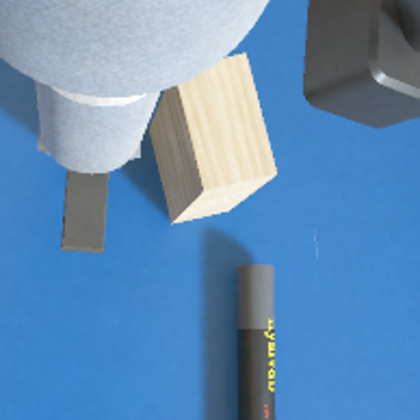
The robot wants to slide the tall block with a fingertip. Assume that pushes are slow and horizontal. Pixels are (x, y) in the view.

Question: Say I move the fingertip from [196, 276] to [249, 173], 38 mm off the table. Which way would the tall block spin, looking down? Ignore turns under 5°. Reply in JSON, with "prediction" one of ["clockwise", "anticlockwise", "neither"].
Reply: {"prediction": "anticlockwise"}
